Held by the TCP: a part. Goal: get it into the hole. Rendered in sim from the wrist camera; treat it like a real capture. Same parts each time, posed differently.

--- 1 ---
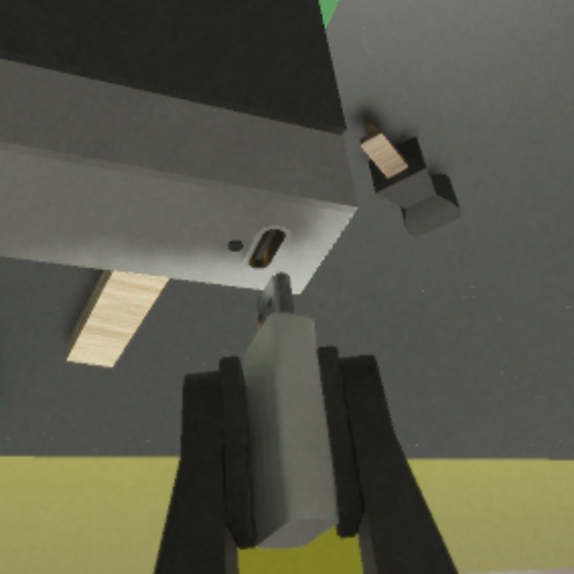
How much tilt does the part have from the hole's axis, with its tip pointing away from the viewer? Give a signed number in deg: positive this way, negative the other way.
0
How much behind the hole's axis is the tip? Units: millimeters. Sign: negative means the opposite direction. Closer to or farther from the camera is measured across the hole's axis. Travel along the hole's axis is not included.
+0.1
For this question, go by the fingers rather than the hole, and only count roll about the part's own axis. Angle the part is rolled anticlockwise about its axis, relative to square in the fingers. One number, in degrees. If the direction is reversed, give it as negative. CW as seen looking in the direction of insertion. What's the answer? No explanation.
-23
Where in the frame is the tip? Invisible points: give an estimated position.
(272, 289)
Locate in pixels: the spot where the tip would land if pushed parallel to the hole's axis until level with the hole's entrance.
(268, 249)

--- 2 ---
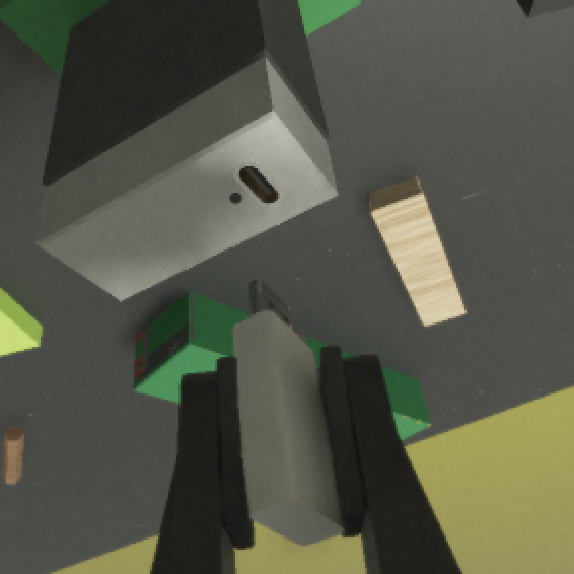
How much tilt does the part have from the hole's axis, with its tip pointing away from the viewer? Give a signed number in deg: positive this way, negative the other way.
+5
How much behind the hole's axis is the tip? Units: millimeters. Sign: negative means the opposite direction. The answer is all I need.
-1.7
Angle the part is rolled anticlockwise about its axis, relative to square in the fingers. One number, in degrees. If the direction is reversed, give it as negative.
+28
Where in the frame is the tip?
(267, 297)
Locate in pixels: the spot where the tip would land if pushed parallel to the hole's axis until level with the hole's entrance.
(254, 177)

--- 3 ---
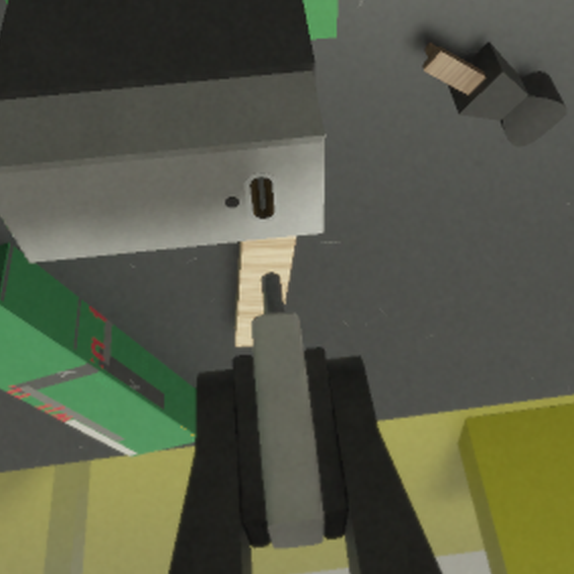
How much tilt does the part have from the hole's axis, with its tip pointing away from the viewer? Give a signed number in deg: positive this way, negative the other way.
0
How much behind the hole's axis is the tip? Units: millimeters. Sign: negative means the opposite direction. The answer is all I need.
0.0
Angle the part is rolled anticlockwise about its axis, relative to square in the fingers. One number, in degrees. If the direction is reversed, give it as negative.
0
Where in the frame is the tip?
(271, 289)
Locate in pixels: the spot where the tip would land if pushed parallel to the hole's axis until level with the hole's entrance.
(262, 198)

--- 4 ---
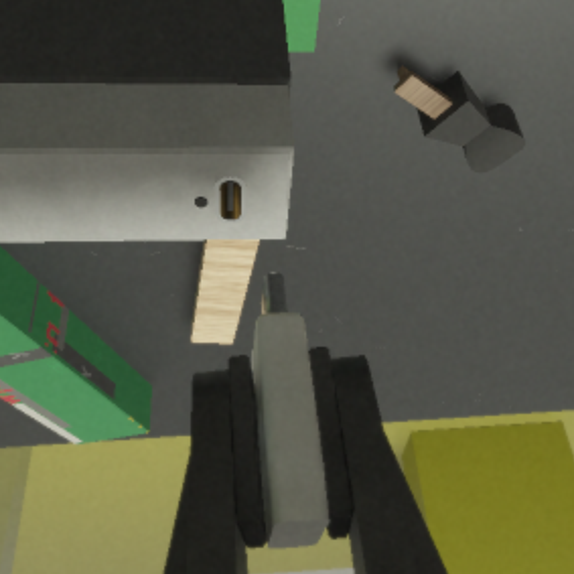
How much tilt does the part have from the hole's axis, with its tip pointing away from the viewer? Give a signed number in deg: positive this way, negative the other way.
0
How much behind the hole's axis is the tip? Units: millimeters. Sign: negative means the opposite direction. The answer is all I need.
-4.0
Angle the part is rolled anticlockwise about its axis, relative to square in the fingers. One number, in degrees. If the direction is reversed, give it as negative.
-7
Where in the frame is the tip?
(271, 289)
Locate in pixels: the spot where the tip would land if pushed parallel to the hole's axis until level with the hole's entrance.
(265, 181)

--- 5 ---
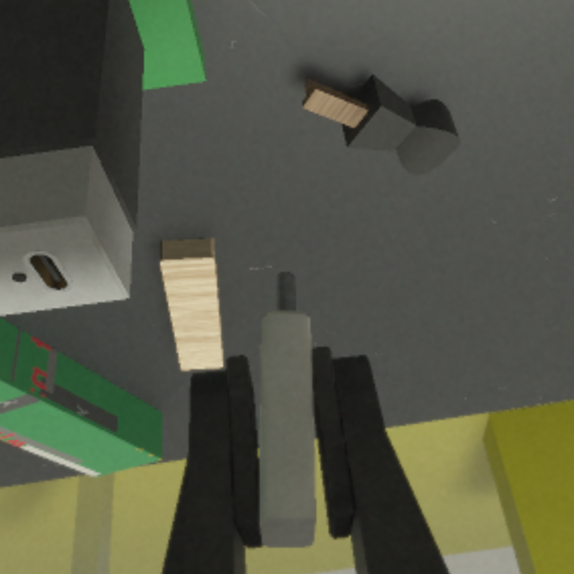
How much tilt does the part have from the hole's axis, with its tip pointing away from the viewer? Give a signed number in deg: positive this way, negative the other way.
0
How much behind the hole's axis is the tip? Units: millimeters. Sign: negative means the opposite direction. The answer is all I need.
-12.9
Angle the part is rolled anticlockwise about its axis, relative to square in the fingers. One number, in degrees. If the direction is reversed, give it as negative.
-2
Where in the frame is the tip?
(285, 289)
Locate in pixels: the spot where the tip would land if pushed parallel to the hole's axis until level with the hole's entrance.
(277, 222)
